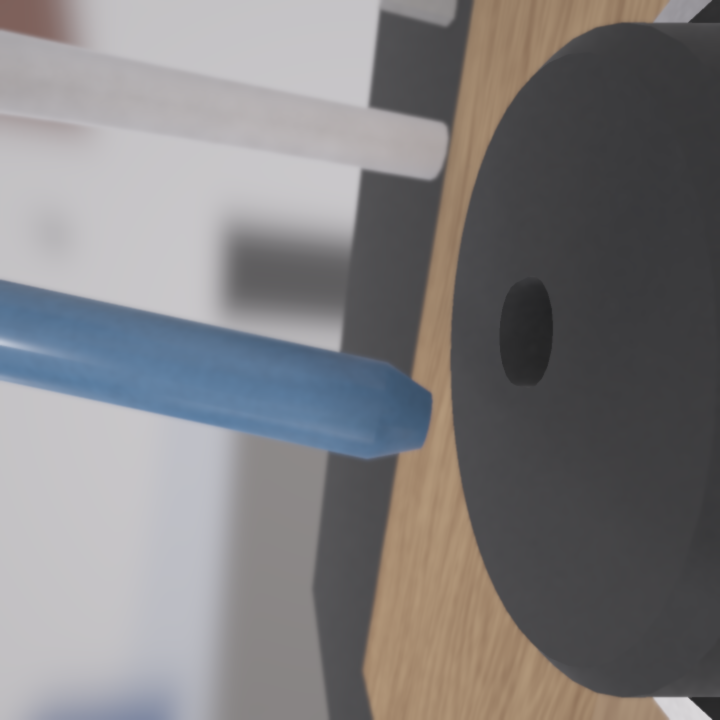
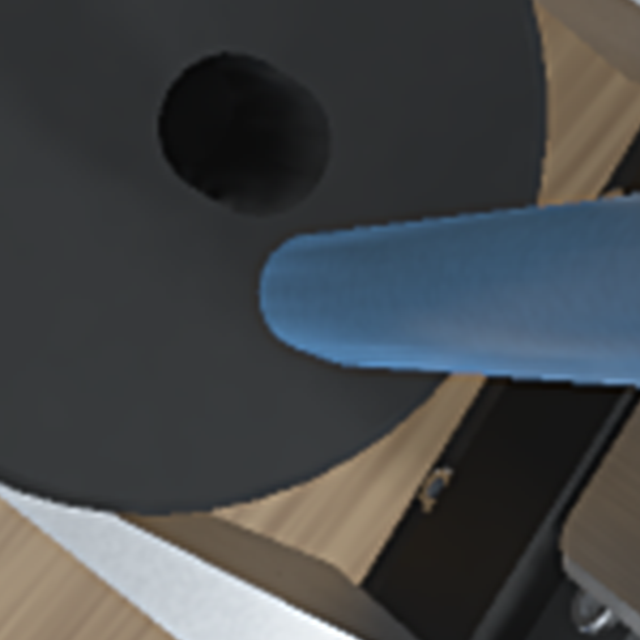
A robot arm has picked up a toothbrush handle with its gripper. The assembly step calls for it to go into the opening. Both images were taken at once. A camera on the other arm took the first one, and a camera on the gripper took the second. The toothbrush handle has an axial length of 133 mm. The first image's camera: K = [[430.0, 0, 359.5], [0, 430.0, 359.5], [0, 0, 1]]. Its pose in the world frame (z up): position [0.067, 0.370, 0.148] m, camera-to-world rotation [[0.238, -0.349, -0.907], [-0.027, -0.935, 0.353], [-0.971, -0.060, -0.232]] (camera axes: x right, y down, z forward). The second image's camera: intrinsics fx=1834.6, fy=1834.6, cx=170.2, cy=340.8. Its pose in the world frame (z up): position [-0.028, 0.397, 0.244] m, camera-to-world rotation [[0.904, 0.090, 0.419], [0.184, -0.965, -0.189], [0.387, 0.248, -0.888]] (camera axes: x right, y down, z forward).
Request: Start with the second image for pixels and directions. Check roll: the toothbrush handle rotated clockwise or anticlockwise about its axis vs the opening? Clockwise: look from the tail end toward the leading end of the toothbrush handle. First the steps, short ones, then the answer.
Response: Across its leading end, its midline runs from (301, 332) to (322, 268)
Matched to the opening, that would run from (296, 330) to (327, 270)
So it's rolled about 9° anticlockwise
=> Anticlockwise
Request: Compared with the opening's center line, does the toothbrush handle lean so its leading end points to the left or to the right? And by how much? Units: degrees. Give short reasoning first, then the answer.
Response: Leading end at (311, 300)
30 mm back along its center line: (508, 295)
If it were straight, that would be at (453, 400)
The difference has a component of 56.2 px to the right
At about 17.9 px/mm, that's 56.2 / 17.9 = 3.1 mm
Its tail end leans asin(3.1 / 30) = 6° that way, so its leading end points to the left
=> 6° left
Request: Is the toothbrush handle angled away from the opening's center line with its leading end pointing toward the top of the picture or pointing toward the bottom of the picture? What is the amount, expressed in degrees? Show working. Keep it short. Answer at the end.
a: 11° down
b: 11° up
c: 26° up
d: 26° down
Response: Leading end at (311, 300)
30 mm back along its center line: (508, 295)
If it were straight, that would be at (453, 400)
The difference has a component of 100.3 px toward the top of the picture
At about 18.33 px/mm, that's 100.3 / 18.33 = 5.5 mm
Its tail end leans asin(5.5 / 30) = 11° that way, so its leading end points toward the bottom of the picture
=> a
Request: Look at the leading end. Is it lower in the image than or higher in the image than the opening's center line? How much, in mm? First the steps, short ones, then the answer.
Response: Leading end at (311, 300), opening at (245, 135)
Gap along the axis ≈ 11.1 mm
Pushed straight in, it lands at (274, 273)
Its miss has a component of 139.1 px toward the bottom of the picture
Scale that way ≈ 13.38 px/mm
Offset = 139.1 / 13.38 = 10.4 mm
=> 10.4 mm lower
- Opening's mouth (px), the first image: (522, 333)
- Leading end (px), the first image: (422, 420)
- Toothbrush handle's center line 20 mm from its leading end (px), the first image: (185, 369)
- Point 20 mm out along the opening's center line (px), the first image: (322, 333)
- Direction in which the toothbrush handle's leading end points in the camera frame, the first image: [0.98, 0.21, 0.01]
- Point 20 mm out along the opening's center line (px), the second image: (314, 164)
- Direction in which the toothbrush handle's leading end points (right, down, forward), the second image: [-0.28, -0.01, 0.96]
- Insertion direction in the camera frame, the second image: [-0.18, -0.20, 0.96]
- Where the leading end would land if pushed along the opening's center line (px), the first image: (556, 420)
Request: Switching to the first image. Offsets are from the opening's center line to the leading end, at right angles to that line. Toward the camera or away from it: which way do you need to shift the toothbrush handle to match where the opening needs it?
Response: Away
